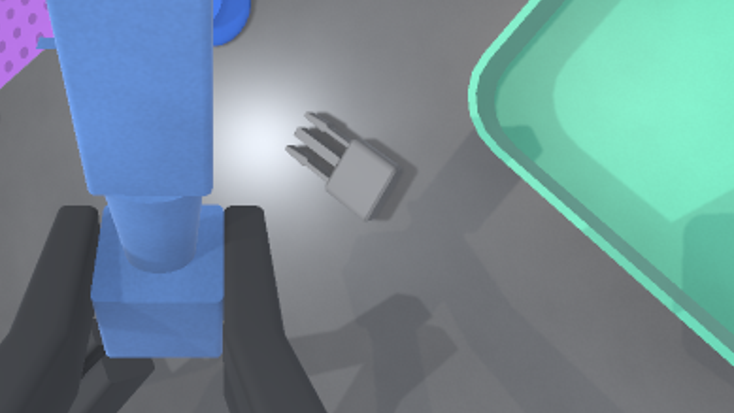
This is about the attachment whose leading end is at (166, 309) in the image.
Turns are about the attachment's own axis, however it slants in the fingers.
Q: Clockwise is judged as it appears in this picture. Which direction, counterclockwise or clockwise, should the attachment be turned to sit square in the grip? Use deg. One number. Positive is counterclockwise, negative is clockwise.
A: 0.0
